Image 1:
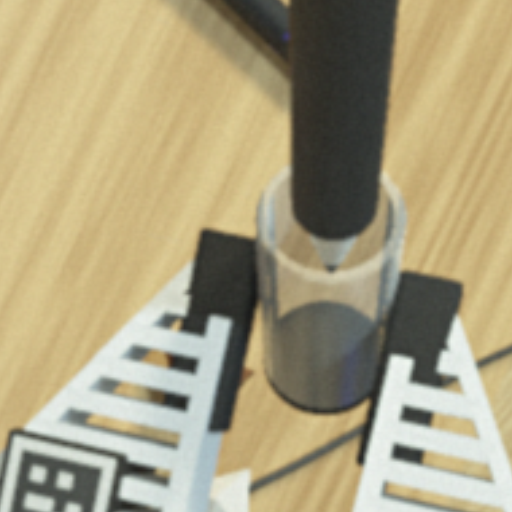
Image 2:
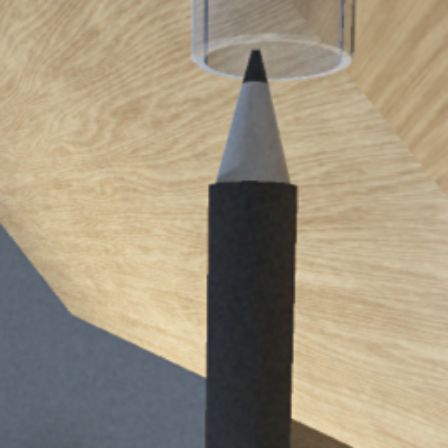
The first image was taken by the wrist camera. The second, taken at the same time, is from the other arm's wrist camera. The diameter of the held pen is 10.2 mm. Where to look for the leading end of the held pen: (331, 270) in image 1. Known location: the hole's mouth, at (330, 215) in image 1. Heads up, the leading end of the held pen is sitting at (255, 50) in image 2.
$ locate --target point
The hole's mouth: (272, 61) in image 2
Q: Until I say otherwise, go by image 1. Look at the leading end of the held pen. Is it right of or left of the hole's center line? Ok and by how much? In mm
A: Right, 0.4 mm
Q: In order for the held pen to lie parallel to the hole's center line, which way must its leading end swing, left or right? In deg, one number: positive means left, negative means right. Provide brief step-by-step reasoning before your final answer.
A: Leading end at (331, 270)
30 mm back along its center line: (338, 117)
If it were straight, that would be at (338, 117)
The difference has a component of 0.0 px right
At about 9.65 px/mm, that's 0.0 / 9.65 = 0.0 mm
Its rear end leans asin(0.0 / 30) = 0° that way
Answer: 0
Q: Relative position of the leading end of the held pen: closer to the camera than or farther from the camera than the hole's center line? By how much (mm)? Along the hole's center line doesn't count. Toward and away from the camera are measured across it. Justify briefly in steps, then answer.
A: Image 1: leading end at (331, 270), hole at (330, 215)
Image 2: leading end at (255, 50), hole at (272, 61)
Let g be the gap along the axis, d the offset away from image 1's camera, and s the offset to the right in image 1
s ≈ 0.4 mm
In image 1 it looks -6.7 mm out along the axis: 0.56 g + 0.83 d = -6.7
In image 2 it looks -1.2 mm out along the axis: 0.97 g + 0.24 d + 0.04 s = -1.2
Solving: g = 0.9 mm, d = -8.7 mm
Answer: Closer, 8.7 mm
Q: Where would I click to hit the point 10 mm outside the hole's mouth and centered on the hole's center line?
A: (332, 169)
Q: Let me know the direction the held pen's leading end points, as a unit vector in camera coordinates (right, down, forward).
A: [0.03, 0.33, 0.94]
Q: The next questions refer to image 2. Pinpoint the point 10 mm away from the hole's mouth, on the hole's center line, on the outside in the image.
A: (270, 147)
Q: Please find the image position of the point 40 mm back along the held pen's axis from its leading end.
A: (248, 407)
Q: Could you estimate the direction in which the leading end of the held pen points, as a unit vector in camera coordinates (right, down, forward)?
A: [0.01, -0.99, -0.15]
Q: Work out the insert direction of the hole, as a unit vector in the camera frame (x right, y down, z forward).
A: [0.01, -0.99, -0.15]
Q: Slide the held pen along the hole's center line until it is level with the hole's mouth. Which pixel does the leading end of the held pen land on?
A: (256, 41)
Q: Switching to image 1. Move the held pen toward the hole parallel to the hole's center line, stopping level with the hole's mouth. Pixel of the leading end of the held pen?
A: (331, 274)
